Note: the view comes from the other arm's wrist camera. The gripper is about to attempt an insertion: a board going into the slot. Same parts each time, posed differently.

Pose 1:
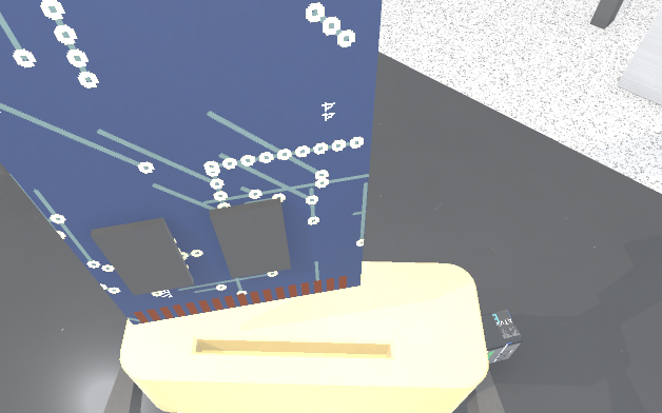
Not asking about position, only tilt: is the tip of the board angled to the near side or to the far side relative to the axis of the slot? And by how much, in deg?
Near side, 1°
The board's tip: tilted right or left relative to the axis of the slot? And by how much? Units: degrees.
Right, 4°
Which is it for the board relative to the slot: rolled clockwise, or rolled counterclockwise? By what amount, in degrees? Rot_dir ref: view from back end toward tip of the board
Counterclockwise, 11°
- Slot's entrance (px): [293, 346]
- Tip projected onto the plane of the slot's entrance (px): [256, 346]
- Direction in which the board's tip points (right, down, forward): [0.06, 0.48, 0.87]
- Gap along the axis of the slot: 18.1 mm

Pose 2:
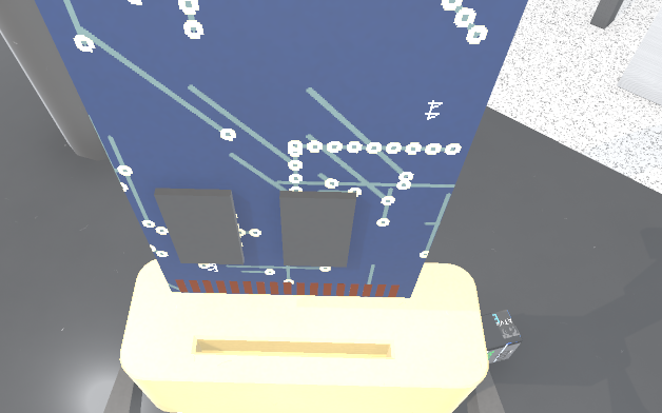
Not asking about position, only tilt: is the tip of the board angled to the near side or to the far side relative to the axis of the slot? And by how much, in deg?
0°
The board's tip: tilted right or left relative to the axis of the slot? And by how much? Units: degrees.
0°
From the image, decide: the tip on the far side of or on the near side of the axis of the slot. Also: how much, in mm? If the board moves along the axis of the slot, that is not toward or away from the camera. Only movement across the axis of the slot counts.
0.0 mm
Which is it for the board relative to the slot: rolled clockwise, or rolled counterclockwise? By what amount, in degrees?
0°
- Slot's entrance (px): [293, 346]
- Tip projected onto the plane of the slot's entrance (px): [293, 346]
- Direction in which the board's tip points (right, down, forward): [0.00, 0.48, 0.88]
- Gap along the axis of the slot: 21.5 mm

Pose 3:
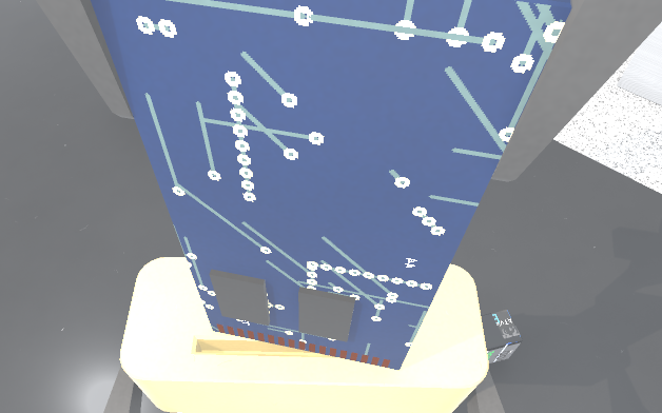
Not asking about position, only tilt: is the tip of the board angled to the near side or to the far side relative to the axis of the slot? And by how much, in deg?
0°
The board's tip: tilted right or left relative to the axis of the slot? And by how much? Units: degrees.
0°
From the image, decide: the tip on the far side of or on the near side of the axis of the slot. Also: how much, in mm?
Near side, 0.1 mm
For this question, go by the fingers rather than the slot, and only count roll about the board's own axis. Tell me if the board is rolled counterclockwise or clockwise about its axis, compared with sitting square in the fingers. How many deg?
0°
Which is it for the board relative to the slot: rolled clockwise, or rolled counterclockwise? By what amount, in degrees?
Clockwise, 11°
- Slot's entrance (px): [293, 346]
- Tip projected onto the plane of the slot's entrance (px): [305, 347]
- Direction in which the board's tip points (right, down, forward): [0.00, 0.48, 0.88]
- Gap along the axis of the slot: 0.2 mm

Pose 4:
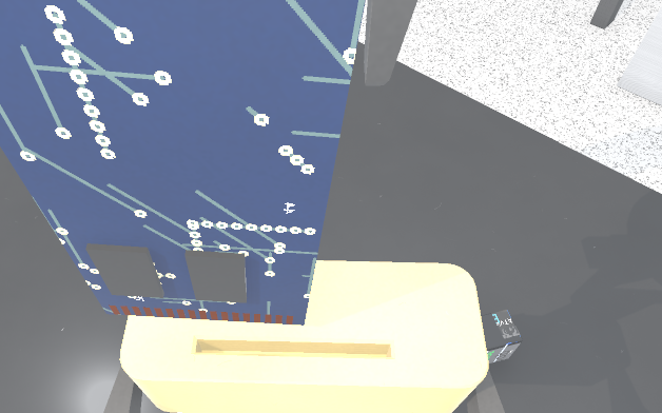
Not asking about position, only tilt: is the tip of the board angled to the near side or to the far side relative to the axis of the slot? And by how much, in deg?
Far side, 2°
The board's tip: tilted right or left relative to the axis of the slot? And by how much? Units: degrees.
Left, 4°
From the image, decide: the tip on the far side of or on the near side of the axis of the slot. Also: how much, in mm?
Far side, 7.9 mm
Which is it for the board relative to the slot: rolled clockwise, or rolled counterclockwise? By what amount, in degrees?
0°
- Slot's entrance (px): [293, 346]
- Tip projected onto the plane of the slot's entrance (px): [211, 327]
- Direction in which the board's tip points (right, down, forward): [-0.08, 0.46, 0.89]
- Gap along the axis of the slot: 4.9 mm

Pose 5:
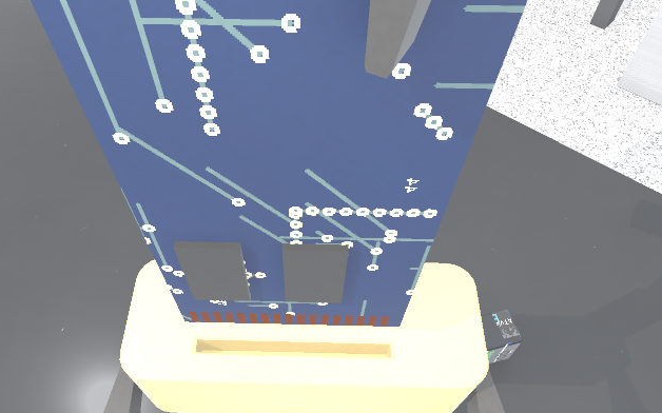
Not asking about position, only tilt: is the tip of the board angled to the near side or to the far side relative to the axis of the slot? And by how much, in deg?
0°
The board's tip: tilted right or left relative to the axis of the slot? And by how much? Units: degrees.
0°
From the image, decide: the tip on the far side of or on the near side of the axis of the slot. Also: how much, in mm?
Near side, 0.3 mm
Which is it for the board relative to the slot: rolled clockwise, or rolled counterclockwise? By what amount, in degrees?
0°
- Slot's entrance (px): [293, 346]
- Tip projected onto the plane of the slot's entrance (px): [293, 348]
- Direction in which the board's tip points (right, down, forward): [0.00, 0.48, 0.88]
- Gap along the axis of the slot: 11.8 mm
